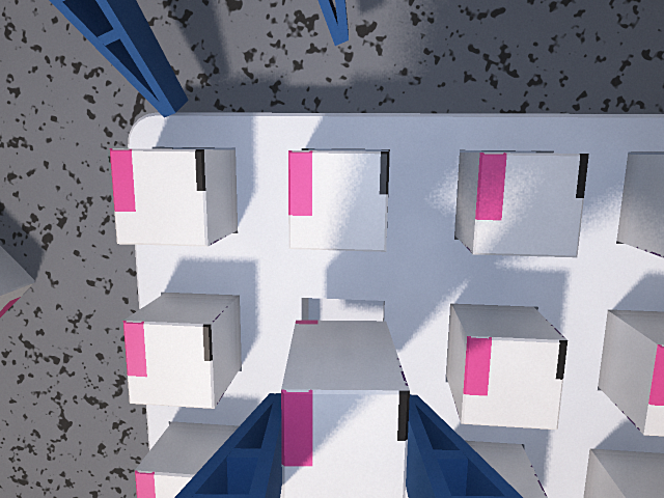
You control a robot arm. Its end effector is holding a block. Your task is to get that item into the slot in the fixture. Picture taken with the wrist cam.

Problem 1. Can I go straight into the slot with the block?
No. Tilt the block's tail end 5 degrees left, pivoting on its tip. Shift the block 0.8 mm left and 0.6 mm to the far side. Then guide it straight in.
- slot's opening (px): (342, 338)
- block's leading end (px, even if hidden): (340, 361)
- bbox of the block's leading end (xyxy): [298, 321, 383, 401]
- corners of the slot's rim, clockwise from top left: (301, 297), (384, 300), (382, 378), (301, 374)
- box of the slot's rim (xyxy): [301, 297, 384, 378]
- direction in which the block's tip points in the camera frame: [0.00, -0.18, 0.98]
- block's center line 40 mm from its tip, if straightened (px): (326, 437)
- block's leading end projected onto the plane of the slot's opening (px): (344, 337)
